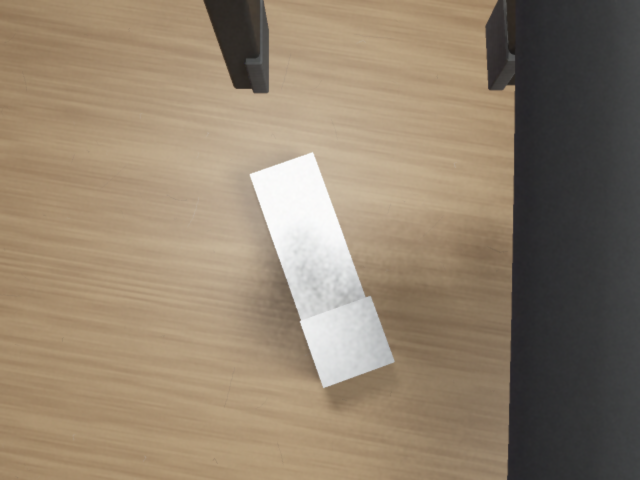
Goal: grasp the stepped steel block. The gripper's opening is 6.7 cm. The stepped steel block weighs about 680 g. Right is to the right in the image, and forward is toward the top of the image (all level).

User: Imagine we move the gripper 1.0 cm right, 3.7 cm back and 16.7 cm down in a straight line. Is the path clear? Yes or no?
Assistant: No
